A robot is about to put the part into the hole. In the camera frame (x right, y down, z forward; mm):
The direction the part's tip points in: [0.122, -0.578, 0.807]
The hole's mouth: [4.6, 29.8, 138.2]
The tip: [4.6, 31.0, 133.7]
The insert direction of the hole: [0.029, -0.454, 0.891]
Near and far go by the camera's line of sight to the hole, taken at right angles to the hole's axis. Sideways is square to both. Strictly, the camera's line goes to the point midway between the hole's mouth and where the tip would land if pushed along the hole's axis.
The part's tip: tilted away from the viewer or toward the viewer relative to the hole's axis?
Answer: Toward
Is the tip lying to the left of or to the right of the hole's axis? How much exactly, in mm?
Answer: Right, 0.1 mm
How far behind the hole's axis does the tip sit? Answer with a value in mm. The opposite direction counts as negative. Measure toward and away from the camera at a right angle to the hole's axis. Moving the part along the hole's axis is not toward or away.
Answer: -1.0
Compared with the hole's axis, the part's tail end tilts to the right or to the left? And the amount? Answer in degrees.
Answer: Left, 6°
